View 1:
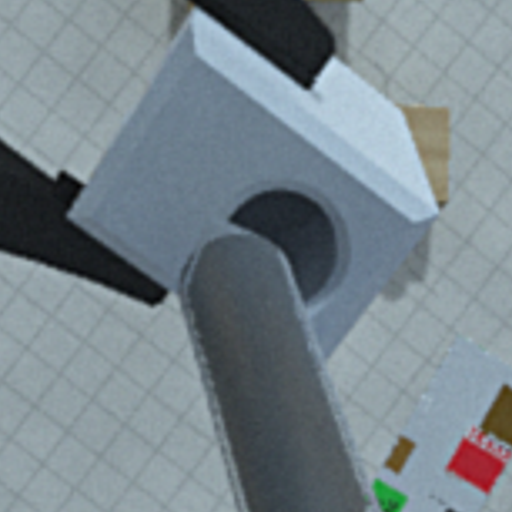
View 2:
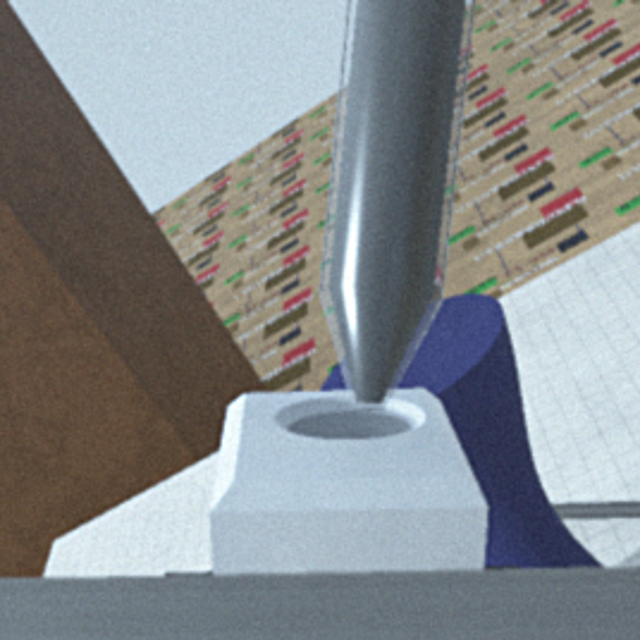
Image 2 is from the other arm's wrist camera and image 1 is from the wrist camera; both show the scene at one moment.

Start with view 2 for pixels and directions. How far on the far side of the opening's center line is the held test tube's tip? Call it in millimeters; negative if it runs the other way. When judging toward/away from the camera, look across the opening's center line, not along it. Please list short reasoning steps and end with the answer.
View 2: leading end at (368, 409), opening at (348, 416)
View 1: leading end at (217, 232), opening at (278, 253)
Let g be the gap along the axis, d the offset away from view 2's camera, and s the offset to the right in view 2
s ≈ 2.3 mm
In view 2 it looks 0.7 mm out along the axis: 0.96 g + 0.29 d = 0.7
In view 1 it looks -7.9 mm across the axis (right is positive): 0.79 d - 0.61 s = -7.9
Solving: g = 3.2 mm, d = -8.2 mm
Answer: -8.2
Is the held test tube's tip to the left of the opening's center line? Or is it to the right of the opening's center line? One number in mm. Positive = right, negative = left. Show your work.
Leading end at (368, 409), opening at (348, 416)
Gap along the axis ≈ 3.3 mm
Pushed straight in, it lands at (367, 436)
Its miss has a component of 19.2 px right
Scale that way ≈ 8.38 px/mm
Offset = 19.2 / 8.38 = 2.3 mm
Answer: 2.3
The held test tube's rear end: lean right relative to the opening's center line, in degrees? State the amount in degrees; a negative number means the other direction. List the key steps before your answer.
Leading end at (368, 409)
30 mm back along its center line: (396, 138)
If it were straight, that would be at (372, 124)
The difference has a component of 26.4 px right
At about 9.44 px/mm, that's 26.4 / 9.44 = 2.8 mm
Its rear end leans asin(2.8 / 30) = 5° that way, so its leading end points left
Answer: 5
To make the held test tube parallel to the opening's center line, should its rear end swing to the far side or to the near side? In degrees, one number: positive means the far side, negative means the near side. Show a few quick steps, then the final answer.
If it were straight, the held test tube would be seen about 74° from end-on
It's seen about 94° from end-on
Its rear end leans 94 - 74 = 20° to the far side, so its leading end points to the near side
Answer: -20
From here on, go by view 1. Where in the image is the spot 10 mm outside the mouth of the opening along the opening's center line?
(278, 273)
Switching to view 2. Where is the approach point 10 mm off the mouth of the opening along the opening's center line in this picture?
(349, 335)
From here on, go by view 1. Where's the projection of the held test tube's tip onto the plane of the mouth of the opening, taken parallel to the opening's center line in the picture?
(218, 226)
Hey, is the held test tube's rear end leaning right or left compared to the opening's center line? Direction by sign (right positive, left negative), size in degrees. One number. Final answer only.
12
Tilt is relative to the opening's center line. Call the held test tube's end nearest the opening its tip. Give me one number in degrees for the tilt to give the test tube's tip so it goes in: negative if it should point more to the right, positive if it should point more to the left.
-12°
